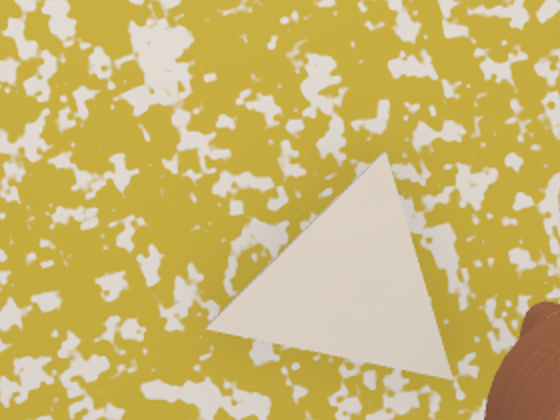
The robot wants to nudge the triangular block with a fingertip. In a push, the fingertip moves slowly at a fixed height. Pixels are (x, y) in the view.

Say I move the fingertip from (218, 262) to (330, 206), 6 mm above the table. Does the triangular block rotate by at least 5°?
Yes

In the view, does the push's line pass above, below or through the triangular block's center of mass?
Above it
